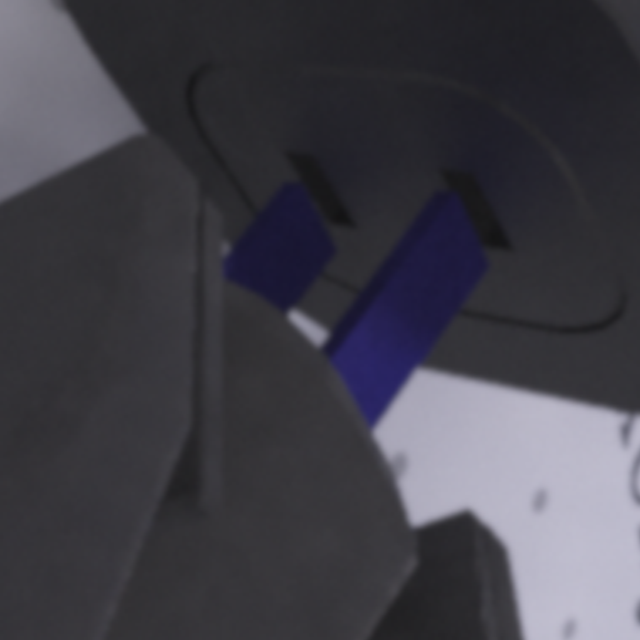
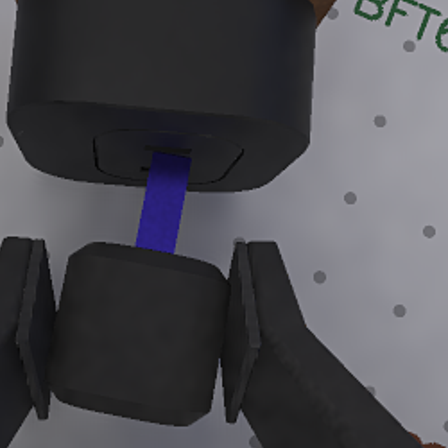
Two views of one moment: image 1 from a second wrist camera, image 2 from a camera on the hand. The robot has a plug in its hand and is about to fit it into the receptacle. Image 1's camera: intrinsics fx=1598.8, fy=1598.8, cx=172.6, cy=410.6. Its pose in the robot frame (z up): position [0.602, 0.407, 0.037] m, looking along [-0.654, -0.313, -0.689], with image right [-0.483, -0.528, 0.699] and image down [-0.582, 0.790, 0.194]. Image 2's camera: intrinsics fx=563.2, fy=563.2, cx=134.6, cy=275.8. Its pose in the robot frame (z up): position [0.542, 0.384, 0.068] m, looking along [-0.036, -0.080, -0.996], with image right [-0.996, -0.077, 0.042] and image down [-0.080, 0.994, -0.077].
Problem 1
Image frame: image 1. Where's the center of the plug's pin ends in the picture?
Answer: (387,218)

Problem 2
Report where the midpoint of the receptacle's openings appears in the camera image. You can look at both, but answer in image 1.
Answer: (395,200)

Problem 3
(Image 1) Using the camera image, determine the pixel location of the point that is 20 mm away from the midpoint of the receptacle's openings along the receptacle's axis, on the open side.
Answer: (237,445)

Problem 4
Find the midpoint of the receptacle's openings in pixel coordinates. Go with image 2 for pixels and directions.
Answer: (164,160)

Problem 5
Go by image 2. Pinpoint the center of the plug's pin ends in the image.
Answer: (170,166)

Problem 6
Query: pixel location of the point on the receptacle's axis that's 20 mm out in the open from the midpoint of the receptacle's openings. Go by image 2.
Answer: (155,276)

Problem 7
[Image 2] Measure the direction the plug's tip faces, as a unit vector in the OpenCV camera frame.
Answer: [0.19, -0.98, 0.10]

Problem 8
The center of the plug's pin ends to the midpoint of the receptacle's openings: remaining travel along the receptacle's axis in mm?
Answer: 0.6 mm

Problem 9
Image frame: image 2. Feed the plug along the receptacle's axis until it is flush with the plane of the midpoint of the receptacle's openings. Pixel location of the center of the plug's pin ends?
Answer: (170,162)

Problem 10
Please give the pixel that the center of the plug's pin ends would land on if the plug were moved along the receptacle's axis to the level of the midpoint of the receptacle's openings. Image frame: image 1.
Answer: (392,211)

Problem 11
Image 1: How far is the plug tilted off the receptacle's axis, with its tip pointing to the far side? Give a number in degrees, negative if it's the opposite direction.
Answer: 6

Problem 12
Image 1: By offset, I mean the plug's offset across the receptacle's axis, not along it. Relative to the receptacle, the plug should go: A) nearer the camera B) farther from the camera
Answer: A

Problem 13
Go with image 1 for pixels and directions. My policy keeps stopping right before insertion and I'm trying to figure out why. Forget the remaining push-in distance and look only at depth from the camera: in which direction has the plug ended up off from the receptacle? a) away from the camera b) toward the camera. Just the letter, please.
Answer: a

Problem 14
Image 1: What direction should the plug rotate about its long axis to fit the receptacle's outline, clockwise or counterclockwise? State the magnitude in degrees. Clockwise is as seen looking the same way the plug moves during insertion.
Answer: 3° clockwise

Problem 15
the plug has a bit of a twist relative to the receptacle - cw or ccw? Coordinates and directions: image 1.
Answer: ccw

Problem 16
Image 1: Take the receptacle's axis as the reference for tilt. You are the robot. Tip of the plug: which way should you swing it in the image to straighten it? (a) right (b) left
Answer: b
